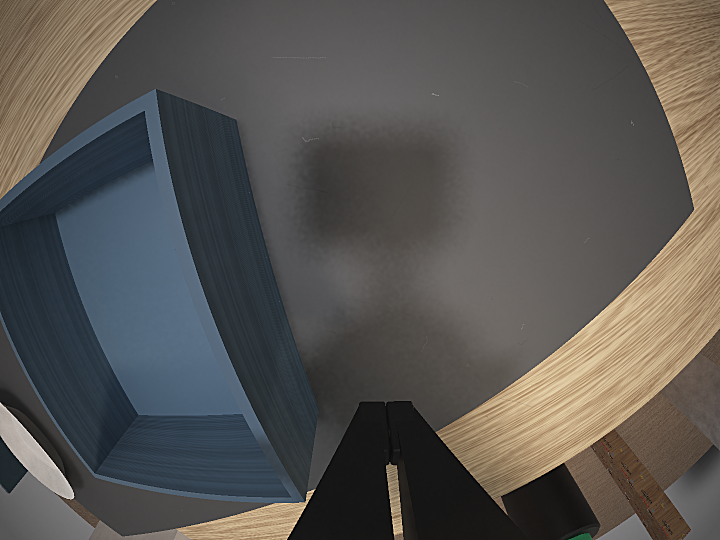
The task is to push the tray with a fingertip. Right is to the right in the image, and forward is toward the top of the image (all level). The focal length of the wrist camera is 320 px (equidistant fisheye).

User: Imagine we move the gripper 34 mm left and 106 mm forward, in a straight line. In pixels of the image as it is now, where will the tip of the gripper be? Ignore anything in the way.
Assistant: [263, 60]

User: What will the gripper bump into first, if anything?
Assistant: Nothing
